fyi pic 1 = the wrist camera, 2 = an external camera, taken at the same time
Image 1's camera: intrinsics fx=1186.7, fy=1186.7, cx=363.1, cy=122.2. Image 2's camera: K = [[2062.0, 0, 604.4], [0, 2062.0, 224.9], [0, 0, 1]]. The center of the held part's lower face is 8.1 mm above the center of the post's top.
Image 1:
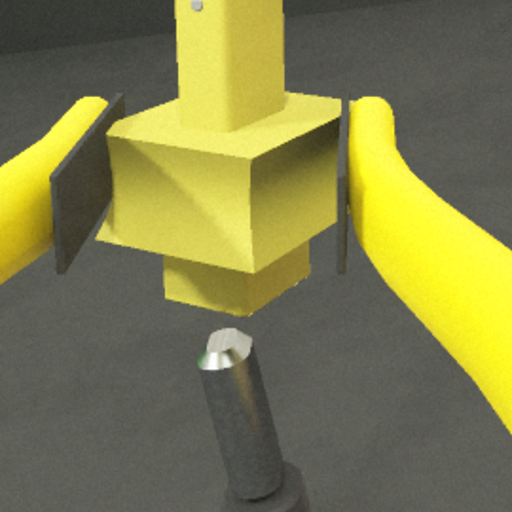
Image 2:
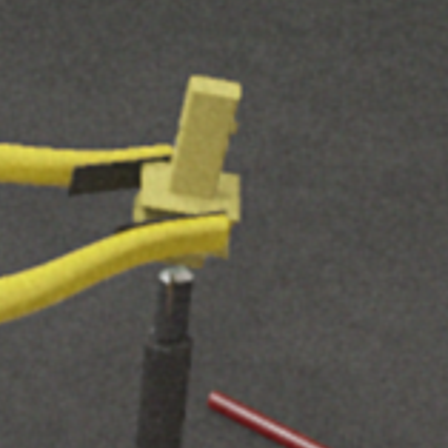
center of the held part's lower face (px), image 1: [239, 286]
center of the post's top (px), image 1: [222, 340]
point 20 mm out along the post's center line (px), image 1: [183, 194]
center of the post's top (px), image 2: [176, 270]
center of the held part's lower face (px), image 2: [175, 252]
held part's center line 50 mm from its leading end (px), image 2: [211, 103]
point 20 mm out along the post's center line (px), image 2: [183, 206]
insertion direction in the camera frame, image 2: [-0.17, 0.90, 0.39]
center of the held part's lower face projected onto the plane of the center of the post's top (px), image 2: [172, 279]
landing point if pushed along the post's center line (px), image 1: [254, 346]
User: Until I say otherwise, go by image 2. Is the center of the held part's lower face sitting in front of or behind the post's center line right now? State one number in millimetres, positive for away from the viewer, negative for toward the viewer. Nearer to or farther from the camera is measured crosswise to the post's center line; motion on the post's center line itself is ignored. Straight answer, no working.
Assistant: -5.7
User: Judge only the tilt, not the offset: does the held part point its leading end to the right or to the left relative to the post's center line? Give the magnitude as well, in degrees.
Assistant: left, 6 degrees
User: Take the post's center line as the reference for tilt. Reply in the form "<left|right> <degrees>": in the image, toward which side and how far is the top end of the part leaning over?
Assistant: right 6
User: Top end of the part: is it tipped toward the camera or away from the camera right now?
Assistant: toward
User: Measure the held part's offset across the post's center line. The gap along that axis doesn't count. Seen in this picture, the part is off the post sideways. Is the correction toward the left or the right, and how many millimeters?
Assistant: Toward the right, 0.8 mm
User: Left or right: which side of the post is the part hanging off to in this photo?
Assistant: left
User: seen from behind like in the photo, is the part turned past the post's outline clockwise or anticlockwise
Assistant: clockwise
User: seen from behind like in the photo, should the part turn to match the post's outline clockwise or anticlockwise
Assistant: anticlockwise
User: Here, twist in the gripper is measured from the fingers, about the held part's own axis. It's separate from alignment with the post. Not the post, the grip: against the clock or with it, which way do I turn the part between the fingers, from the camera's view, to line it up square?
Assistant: against
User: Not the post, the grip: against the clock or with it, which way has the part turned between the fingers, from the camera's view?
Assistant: with
